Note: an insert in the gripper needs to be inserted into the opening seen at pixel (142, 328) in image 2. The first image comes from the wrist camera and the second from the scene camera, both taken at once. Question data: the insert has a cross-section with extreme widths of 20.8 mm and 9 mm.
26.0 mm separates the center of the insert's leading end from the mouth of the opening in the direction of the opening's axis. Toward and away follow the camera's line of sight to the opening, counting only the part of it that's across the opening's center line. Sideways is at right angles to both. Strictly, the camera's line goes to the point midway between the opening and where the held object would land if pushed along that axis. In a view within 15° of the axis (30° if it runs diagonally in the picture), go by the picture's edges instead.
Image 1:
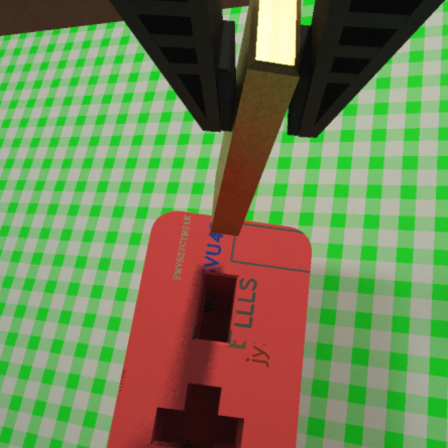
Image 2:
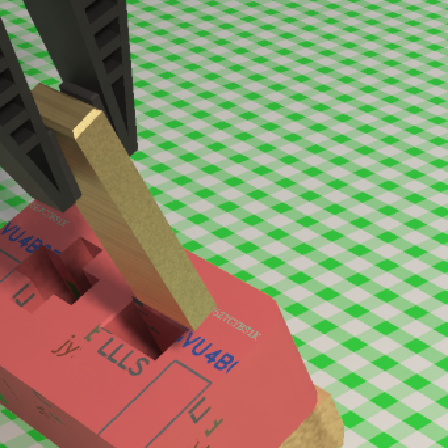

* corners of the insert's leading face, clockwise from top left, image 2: (162,283), (212,309), (196,328), (146,301)
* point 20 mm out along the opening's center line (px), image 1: (217,296)
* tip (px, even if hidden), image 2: (179,305)
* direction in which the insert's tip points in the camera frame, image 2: [0.24, 0.58, 0.78]
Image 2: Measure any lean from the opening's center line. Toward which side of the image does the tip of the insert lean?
Right
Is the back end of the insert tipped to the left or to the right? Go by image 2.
left
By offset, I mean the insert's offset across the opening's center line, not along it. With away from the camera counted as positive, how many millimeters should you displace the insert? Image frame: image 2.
26 mm
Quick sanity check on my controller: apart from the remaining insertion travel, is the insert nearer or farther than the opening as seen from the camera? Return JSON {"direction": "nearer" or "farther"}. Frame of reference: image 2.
{"direction": "nearer"}
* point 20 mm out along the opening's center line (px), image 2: (116,282)
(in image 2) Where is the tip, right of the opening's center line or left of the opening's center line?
right
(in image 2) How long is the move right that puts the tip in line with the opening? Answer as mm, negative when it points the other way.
-12
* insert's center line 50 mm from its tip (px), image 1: (251,115)
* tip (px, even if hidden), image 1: (226,206)
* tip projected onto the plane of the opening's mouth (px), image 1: (224,232)
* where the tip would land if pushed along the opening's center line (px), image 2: (211,366)
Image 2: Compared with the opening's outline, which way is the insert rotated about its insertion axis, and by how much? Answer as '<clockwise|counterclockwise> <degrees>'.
counterclockwise 3
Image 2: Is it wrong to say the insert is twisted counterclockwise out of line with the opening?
No
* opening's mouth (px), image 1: (216,307)
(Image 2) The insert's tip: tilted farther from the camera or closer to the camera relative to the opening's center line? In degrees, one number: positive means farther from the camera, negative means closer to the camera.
5
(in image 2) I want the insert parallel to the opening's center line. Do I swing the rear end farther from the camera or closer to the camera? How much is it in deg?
farther, 5°
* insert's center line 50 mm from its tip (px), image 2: (104,185)
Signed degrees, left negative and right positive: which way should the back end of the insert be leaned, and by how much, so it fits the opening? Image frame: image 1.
-5°
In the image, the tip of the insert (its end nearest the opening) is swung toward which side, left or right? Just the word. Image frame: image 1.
left
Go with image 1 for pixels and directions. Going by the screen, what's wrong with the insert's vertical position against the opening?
It's high
